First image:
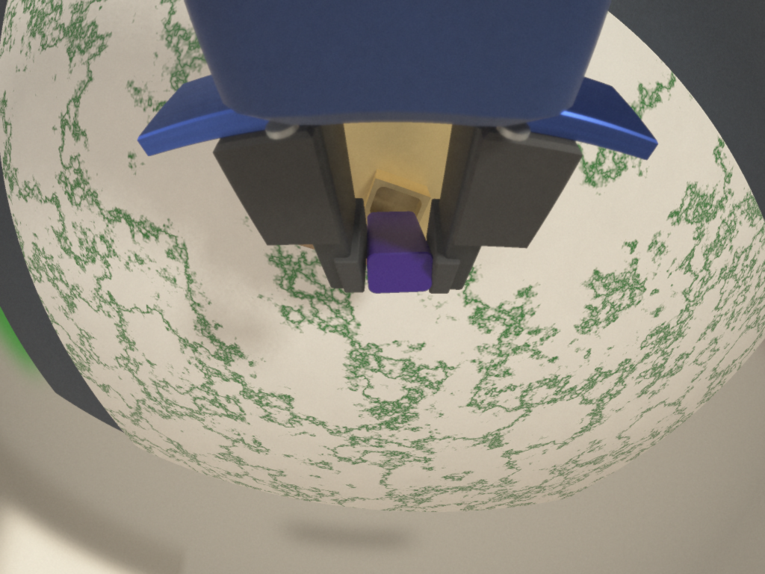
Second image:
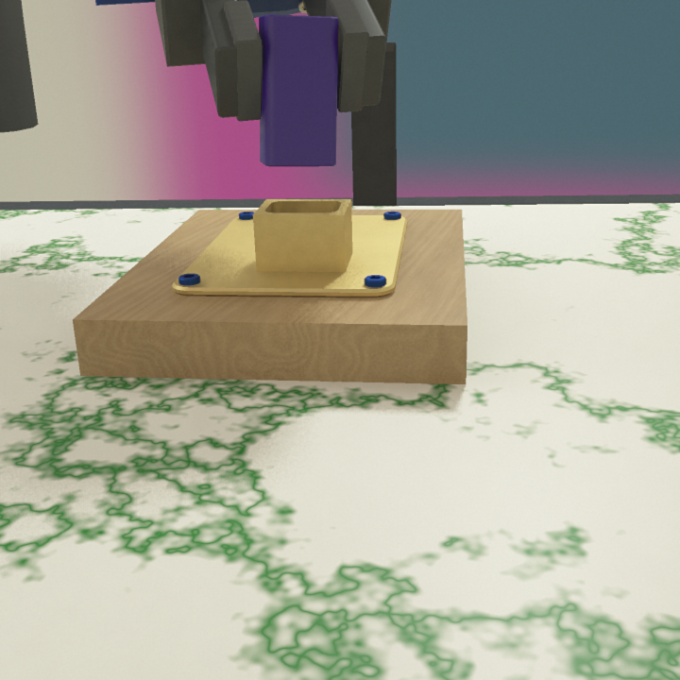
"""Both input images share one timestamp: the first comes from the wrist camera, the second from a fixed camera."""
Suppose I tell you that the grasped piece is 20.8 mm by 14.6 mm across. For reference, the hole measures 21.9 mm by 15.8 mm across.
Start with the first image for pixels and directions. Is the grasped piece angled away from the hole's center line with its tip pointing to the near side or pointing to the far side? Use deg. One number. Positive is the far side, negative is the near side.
+4

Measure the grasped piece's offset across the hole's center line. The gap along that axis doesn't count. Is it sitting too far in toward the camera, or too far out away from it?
Too far out away from it

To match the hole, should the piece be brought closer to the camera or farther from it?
Closer

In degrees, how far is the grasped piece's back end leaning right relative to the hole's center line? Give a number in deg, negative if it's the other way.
+4

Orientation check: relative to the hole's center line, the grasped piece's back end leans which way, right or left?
right

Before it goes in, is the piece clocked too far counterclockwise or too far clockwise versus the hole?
counterclockwise

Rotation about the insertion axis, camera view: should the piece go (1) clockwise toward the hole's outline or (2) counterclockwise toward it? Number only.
1

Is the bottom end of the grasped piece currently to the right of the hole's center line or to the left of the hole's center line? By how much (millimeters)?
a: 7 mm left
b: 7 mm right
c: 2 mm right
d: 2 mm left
d

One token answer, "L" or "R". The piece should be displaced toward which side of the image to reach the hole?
R
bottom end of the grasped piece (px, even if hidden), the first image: [391, 227]
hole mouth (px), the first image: [395, 207]
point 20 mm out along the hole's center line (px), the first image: [396, 225]
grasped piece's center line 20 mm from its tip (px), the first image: [395, 246]
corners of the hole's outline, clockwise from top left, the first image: [378, 184], [424, 200], [411, 229], [368, 214]
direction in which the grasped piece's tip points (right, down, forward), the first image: [-0.06, -0.55, 0.83]
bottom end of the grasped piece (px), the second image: [297, 164]
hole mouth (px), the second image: [303, 206]
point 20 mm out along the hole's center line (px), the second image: [300, 139]
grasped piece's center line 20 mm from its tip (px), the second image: [297, 92]
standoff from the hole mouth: 14 mm
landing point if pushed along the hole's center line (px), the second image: [299, 210]
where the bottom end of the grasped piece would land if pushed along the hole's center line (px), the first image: [391, 215]

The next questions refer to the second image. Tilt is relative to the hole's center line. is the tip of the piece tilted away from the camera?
no

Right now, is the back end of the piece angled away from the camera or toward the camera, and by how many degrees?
Away from the camera, 4 degrees

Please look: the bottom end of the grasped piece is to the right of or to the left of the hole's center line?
left

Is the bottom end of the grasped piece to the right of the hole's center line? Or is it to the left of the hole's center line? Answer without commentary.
left

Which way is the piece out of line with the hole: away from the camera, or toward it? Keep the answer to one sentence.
It is out of line toward the camera.

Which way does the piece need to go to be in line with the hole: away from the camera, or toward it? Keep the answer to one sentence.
It needs to go away from the camera.
